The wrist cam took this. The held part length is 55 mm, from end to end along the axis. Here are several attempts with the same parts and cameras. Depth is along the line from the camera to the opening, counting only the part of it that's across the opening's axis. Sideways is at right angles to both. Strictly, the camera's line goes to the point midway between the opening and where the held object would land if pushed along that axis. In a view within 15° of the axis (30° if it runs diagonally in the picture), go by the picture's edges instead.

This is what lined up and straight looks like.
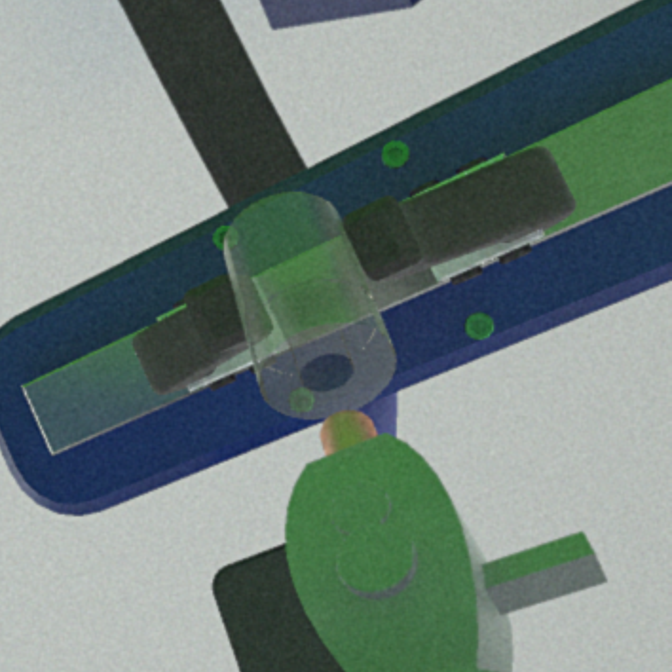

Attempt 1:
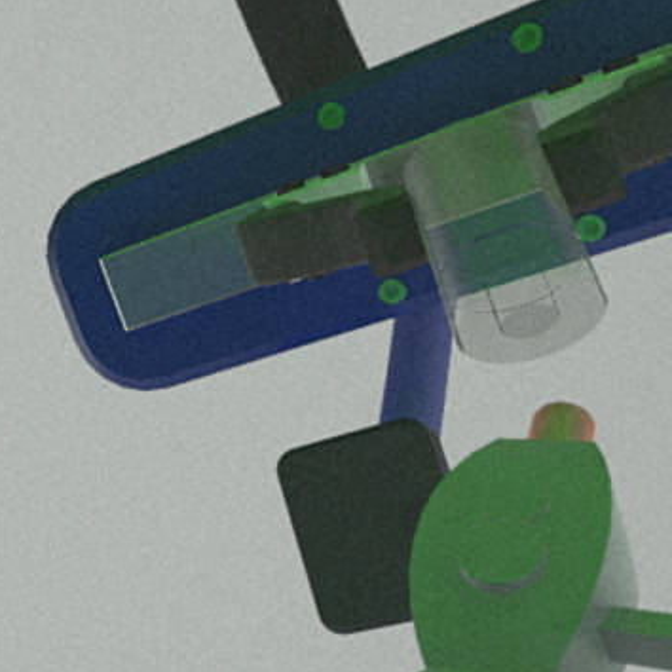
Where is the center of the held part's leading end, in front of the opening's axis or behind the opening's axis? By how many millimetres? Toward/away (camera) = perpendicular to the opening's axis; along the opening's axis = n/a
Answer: In front, 1.3 mm

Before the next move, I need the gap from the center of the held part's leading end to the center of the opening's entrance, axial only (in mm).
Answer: 12.5 mm

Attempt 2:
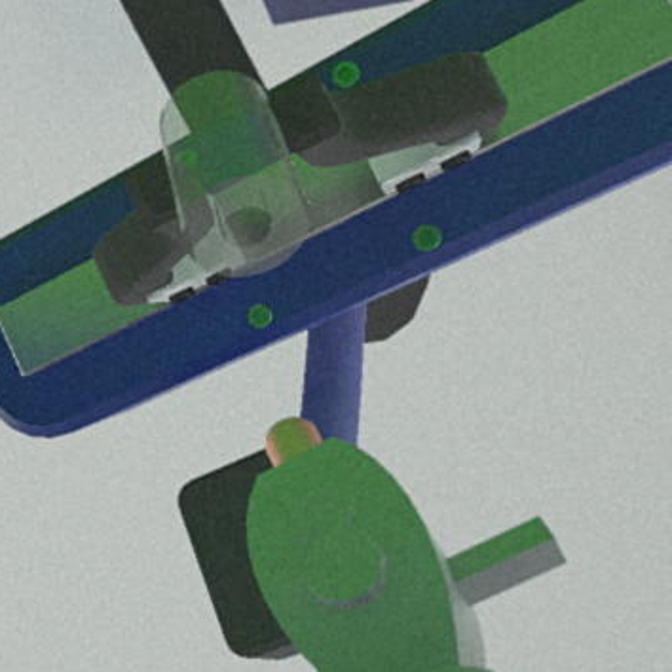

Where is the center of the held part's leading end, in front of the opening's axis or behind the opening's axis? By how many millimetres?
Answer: Behind, 7.0 mm

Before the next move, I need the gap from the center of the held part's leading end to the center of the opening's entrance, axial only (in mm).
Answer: 25.7 mm

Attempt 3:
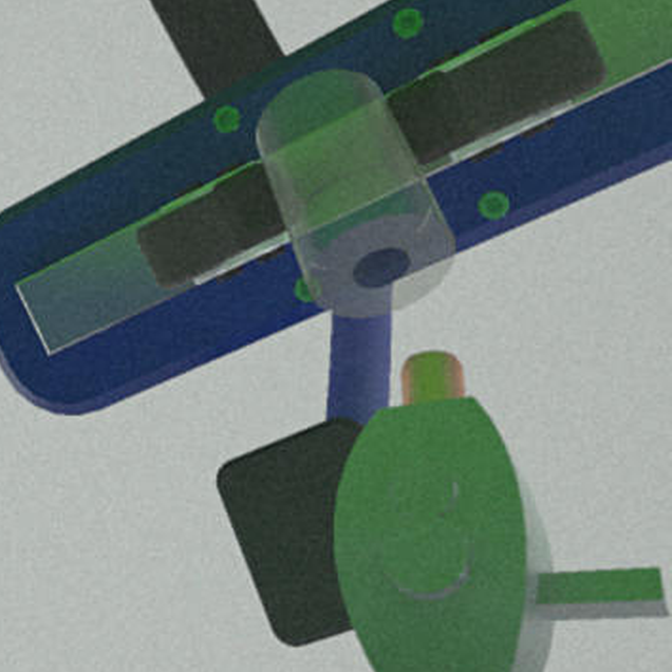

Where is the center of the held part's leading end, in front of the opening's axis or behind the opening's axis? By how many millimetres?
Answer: Behind, 1.0 mm

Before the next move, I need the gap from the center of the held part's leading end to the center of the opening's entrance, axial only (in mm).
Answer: 12.1 mm

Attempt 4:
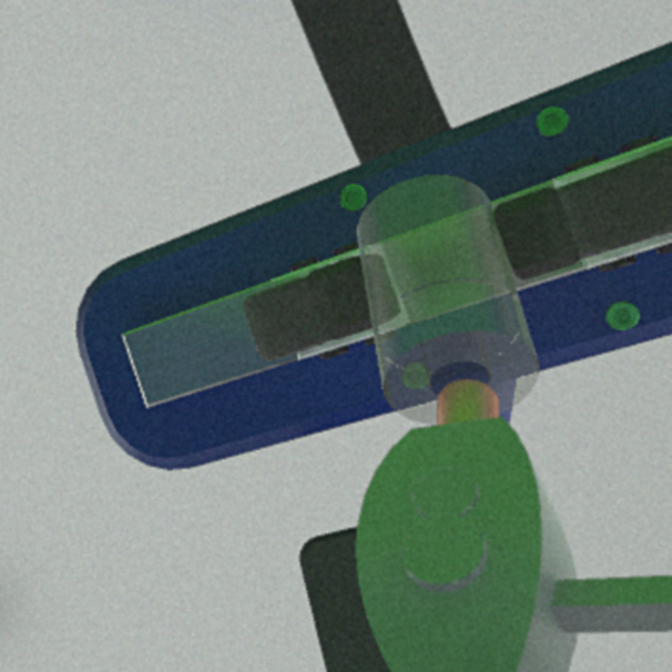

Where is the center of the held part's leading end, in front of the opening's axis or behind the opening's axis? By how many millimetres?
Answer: In front, 1.7 mm

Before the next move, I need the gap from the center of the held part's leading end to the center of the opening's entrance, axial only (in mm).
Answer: 3.2 mm

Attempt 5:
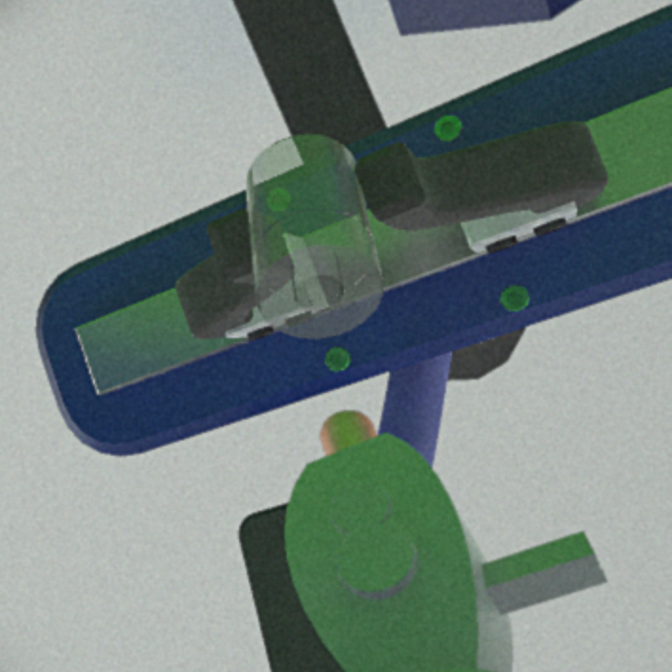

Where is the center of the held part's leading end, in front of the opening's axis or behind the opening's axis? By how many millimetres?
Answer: In front, 1.6 mm

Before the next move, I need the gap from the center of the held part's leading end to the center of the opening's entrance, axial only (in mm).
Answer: 23.2 mm

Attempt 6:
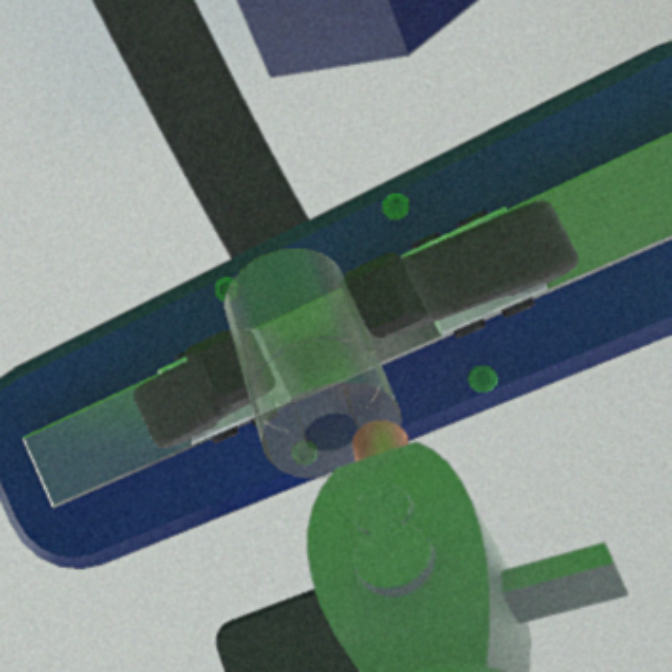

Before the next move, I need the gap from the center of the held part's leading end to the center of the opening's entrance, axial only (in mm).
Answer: 2.3 mm

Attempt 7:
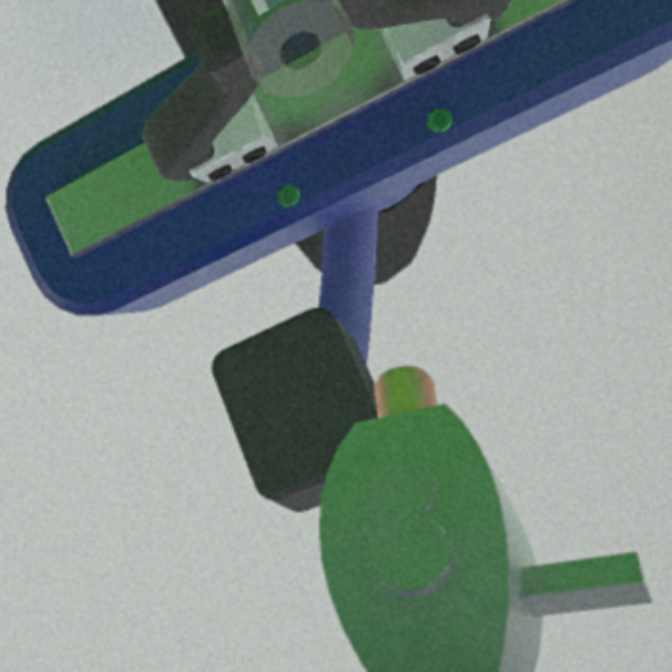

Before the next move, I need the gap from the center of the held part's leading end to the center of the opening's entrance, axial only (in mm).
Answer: 63.8 mm
